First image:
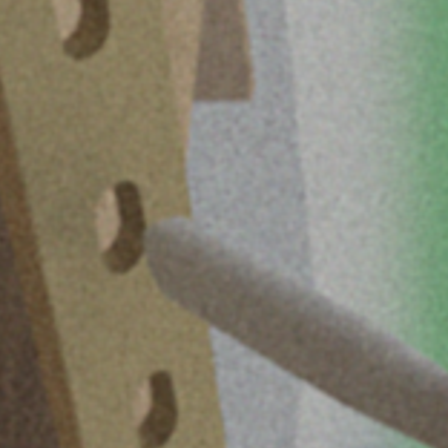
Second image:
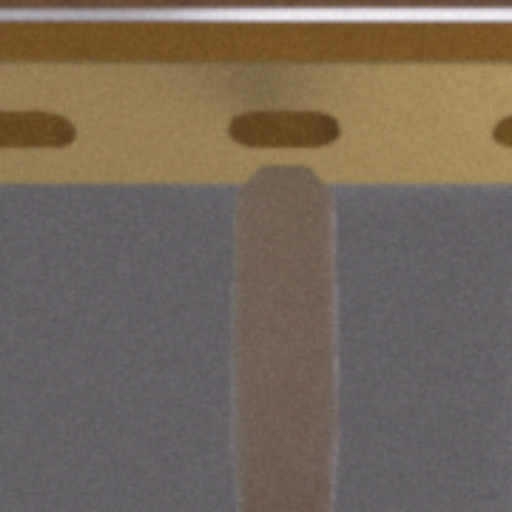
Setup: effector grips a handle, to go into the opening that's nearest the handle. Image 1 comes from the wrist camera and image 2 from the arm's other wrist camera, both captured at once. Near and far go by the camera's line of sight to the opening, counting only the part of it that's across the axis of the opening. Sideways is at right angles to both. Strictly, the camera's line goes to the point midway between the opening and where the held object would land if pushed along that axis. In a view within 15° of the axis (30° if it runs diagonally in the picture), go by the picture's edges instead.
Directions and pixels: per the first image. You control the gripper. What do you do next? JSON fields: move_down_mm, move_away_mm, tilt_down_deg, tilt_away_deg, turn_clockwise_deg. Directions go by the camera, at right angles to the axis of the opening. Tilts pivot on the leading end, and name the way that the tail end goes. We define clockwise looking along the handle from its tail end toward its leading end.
{"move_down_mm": 0.0, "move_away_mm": 0.0, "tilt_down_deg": 0, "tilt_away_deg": 0, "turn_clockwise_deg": 0}
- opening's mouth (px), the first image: [122, 228]
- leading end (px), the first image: [154, 247]
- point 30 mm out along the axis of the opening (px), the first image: [272, 314]
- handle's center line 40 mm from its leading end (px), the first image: [371, 371]
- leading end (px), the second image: [284, 173]
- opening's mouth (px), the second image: [284, 130]
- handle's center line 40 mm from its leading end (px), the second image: [284, 450]
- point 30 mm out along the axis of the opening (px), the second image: [284, 325]
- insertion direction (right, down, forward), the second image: [0.00, -0.93, 0.36]
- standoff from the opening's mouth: 7 mm
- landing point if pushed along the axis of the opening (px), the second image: [284, 130]
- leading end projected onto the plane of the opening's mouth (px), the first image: [122, 228]
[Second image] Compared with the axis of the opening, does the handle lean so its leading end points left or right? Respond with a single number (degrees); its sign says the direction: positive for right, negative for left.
0
